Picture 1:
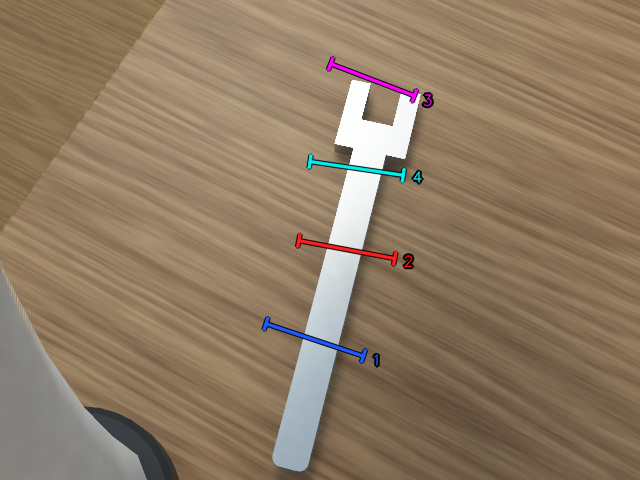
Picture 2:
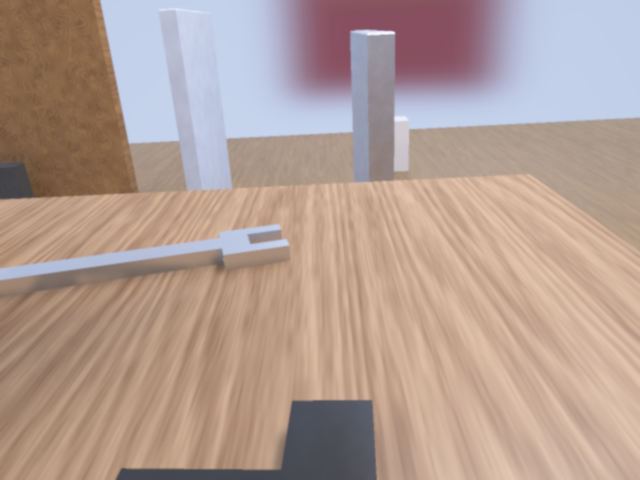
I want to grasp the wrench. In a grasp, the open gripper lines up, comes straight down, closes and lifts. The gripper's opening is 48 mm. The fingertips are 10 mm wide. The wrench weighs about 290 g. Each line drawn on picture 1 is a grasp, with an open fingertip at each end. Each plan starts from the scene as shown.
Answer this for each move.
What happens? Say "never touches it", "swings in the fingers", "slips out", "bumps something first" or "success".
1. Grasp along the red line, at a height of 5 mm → success
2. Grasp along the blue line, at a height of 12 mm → never touches it
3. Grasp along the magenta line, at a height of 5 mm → bumps something first
